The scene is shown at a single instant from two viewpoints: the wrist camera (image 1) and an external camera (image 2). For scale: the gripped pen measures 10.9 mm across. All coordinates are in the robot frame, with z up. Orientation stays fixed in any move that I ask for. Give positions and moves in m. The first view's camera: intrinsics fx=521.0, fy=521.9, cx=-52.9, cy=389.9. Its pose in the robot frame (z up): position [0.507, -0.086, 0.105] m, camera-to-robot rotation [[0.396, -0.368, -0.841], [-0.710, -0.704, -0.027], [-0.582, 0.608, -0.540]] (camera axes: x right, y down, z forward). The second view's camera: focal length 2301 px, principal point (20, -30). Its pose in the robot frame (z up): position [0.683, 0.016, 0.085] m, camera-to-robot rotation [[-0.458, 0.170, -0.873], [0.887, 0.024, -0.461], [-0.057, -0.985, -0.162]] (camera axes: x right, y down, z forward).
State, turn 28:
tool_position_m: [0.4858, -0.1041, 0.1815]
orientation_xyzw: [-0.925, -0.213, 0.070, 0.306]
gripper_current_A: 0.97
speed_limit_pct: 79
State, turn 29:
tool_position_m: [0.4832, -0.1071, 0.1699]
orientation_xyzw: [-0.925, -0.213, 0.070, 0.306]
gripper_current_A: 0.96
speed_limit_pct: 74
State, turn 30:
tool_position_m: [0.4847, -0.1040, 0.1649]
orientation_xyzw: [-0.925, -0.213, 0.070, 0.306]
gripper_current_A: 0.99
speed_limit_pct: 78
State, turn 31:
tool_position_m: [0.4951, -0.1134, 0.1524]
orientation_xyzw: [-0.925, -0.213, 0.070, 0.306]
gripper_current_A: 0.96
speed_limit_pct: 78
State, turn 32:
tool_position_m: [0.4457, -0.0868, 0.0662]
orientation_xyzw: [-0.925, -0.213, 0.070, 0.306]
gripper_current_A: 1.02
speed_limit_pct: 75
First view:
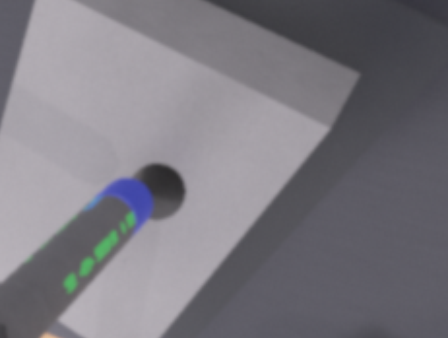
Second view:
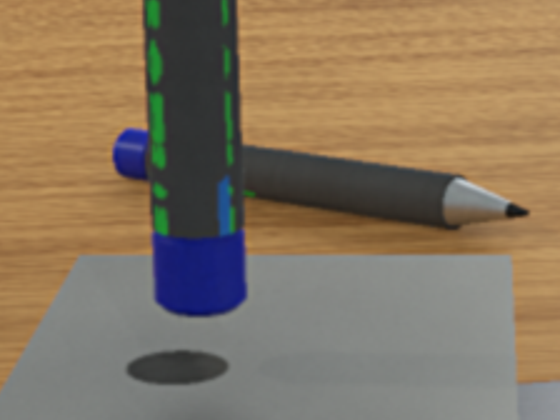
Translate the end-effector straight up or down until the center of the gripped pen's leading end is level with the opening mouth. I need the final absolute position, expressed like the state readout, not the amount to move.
[0.4457, -0.0868, 0.0588]
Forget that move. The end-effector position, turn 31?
[0.4951, -0.1134, 0.1524]
